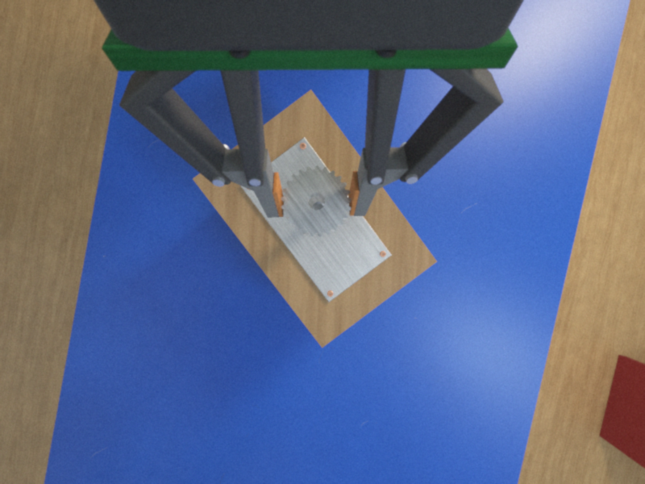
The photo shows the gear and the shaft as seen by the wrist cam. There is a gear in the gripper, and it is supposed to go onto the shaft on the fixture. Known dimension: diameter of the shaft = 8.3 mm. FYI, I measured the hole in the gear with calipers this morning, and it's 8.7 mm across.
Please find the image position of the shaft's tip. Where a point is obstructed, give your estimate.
(319, 208)
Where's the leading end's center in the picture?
(315, 204)
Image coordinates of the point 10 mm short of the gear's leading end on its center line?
(316, 202)
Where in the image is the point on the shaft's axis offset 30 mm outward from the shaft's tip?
(319, 202)
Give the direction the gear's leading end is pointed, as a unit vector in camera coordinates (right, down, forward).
[-0.05, -0.04, 1.00]
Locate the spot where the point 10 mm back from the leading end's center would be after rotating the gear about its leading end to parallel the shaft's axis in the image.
(315, 202)
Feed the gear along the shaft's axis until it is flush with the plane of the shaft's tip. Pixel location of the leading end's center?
(315, 205)
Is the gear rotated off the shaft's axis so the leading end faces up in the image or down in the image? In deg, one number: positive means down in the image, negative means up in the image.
0
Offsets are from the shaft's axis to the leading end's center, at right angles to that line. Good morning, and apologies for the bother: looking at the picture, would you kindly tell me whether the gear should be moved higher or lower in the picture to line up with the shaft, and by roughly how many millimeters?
Lower, by 1.9 mm
